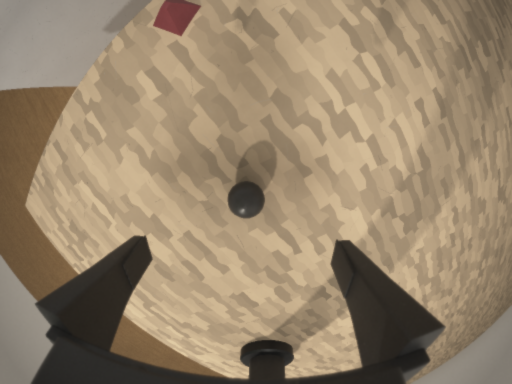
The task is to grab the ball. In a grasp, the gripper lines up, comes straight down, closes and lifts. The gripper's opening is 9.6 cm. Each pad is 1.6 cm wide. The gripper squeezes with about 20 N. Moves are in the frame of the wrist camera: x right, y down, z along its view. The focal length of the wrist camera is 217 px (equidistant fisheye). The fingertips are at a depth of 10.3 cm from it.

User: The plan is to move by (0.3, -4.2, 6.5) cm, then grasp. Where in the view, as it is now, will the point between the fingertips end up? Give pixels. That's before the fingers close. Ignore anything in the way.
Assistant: (248, 176)

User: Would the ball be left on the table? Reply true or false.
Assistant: true

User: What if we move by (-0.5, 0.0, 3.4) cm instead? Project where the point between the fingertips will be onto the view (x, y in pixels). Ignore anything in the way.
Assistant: (233, 238)

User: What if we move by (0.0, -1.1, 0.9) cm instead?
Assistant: (239, 229)

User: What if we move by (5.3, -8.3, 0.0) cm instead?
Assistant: (337, 93)

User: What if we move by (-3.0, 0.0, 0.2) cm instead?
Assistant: (180, 250)

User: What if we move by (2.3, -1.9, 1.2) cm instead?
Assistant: (282, 211)

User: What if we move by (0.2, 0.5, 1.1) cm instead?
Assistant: (244, 255)

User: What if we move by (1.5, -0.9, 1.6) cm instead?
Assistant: (267, 231)
